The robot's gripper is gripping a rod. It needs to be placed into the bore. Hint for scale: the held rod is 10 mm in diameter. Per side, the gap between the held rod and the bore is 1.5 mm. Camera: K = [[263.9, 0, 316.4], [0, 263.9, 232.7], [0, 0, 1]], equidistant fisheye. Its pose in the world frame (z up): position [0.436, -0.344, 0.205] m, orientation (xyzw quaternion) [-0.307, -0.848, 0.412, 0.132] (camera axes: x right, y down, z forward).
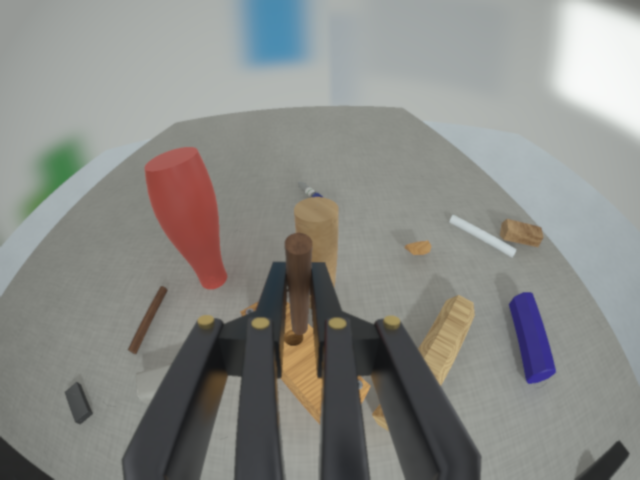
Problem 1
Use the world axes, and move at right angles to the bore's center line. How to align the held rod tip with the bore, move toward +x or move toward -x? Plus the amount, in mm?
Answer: 4 mm +x
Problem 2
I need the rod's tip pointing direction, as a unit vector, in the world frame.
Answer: [-0.05, -0.18, -0.98]
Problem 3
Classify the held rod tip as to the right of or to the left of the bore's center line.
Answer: Right
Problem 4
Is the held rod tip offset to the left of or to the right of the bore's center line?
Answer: Right
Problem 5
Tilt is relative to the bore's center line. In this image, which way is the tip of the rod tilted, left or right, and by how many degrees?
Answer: Left, 2 degrees
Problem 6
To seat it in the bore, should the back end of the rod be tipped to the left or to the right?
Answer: left
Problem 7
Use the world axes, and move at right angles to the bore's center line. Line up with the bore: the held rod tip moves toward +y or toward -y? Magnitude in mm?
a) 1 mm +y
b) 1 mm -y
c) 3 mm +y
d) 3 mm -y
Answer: d
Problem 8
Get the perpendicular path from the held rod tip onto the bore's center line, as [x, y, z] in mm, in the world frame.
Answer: [3.9, -3.2, 0.0]
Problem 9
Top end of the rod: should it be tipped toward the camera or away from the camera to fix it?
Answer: away
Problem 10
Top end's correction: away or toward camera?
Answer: away
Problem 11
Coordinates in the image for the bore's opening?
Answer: [293, 337]
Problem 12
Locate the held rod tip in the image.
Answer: [299, 327]
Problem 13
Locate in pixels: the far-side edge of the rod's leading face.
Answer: [298, 320]
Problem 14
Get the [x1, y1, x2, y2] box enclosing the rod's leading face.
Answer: [291, 320, 307, 335]
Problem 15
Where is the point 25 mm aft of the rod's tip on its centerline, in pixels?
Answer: [299, 310]
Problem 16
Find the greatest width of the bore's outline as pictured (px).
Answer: 20
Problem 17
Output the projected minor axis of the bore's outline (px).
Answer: 17
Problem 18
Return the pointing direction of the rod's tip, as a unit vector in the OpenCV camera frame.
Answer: [-0.05, 0.66, 0.75]
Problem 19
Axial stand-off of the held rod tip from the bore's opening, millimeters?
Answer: 13 mm
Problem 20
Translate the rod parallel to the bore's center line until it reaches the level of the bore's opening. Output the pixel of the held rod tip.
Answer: [301, 337]
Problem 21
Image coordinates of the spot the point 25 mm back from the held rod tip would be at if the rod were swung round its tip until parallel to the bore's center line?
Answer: [296, 303]
